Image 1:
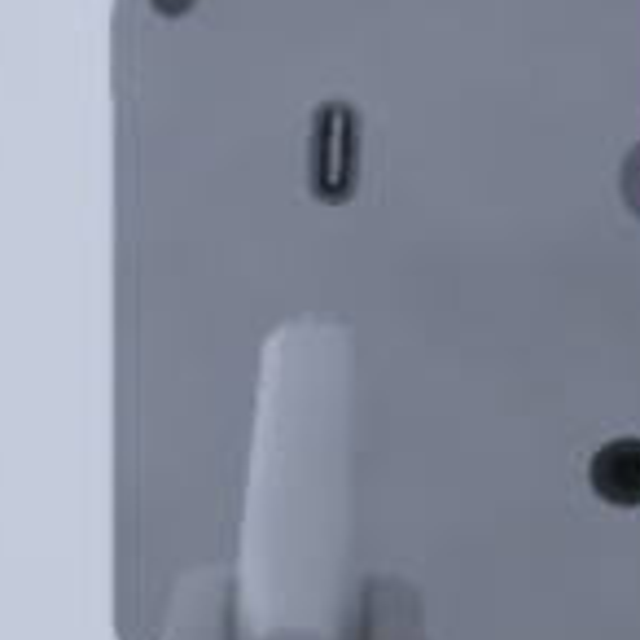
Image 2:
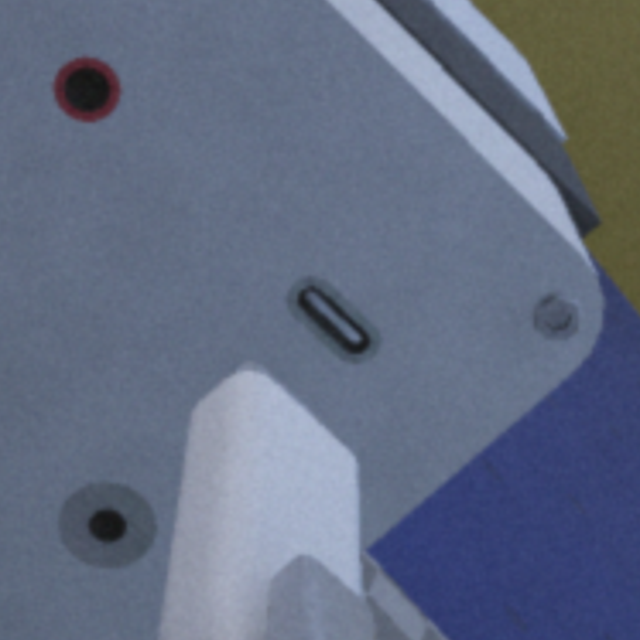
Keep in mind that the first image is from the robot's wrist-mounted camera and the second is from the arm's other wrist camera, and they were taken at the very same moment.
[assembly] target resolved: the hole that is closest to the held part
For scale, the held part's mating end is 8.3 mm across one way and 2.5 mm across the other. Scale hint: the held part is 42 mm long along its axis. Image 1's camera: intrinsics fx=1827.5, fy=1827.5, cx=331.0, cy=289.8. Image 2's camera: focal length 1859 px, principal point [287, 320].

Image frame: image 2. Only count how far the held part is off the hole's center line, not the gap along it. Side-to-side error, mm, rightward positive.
-5.1 mm

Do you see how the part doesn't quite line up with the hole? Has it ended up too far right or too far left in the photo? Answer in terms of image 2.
It's ended up too far left.

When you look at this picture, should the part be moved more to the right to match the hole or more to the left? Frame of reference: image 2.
right

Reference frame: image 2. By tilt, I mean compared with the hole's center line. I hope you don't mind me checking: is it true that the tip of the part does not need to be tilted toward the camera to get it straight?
Yes

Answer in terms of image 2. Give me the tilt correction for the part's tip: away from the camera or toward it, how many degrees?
Away from the camera, 3°

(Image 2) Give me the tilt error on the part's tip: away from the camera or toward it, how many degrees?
Toward the camera, 3°

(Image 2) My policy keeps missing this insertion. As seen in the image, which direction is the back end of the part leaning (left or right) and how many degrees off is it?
Left, 2 degrees

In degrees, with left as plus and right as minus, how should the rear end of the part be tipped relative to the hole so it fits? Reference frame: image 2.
-2°

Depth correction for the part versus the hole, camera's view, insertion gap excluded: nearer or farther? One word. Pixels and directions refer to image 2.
farther
